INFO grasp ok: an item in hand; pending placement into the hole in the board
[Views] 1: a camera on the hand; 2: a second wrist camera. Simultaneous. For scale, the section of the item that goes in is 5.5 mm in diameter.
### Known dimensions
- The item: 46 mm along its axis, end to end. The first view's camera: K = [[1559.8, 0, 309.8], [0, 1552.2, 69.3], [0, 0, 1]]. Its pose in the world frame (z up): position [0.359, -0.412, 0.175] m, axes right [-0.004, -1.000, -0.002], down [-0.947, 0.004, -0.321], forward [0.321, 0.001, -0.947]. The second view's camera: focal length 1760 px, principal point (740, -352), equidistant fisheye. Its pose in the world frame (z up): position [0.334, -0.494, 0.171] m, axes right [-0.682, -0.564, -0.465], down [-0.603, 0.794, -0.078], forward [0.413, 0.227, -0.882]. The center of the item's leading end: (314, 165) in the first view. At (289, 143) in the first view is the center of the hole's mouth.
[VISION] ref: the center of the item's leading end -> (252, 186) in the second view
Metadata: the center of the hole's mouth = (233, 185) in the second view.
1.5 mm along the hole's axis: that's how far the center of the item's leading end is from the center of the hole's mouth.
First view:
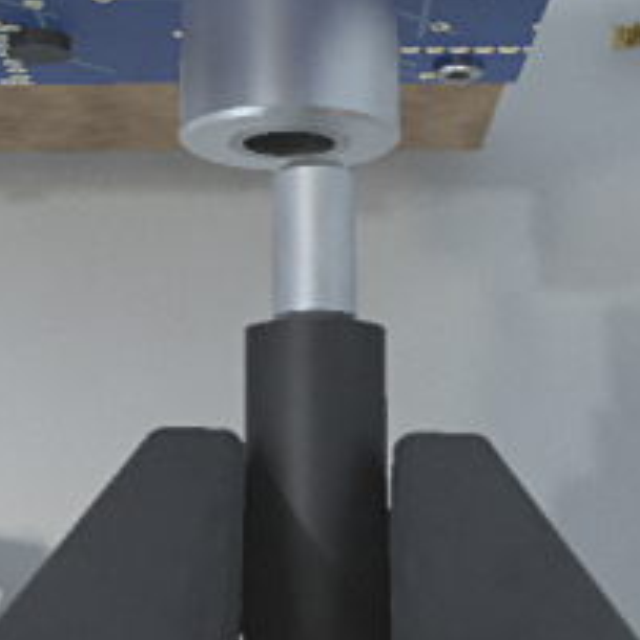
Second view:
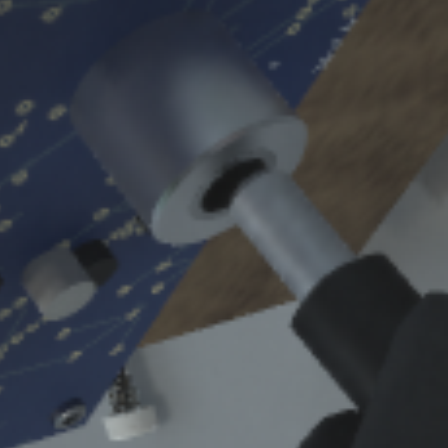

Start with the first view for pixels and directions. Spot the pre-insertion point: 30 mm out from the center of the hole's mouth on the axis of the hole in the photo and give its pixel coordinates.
(289, 616)
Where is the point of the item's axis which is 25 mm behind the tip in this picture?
(316, 557)
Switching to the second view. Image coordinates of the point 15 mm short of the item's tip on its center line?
(373, 333)
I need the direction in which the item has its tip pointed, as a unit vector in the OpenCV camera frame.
[-0.68, -0.60, 0.41]
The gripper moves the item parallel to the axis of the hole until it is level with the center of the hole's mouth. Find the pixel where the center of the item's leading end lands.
(241, 171)
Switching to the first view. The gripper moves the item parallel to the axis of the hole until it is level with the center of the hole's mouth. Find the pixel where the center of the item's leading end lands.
(314, 142)
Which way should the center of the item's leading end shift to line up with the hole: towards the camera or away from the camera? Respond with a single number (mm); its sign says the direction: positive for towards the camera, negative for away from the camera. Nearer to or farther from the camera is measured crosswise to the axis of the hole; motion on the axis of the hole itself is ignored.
-0.2
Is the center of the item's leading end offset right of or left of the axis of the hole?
Right
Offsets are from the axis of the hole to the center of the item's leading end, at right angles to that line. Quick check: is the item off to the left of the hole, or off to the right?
It's off to the right.
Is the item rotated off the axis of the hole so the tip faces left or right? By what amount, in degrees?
0°
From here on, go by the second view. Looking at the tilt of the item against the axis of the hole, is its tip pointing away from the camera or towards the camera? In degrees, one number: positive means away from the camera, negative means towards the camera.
0
